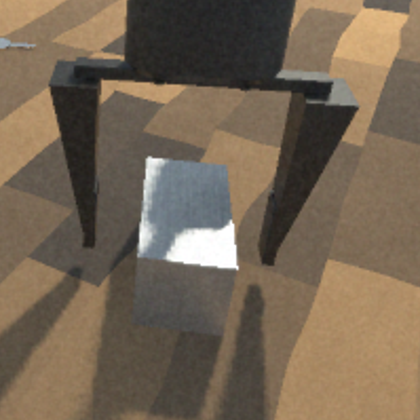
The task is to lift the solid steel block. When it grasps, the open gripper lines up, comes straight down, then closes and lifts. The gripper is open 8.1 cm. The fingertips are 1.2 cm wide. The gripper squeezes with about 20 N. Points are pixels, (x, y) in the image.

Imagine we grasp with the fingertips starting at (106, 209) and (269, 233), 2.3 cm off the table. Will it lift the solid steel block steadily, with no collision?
Yes.
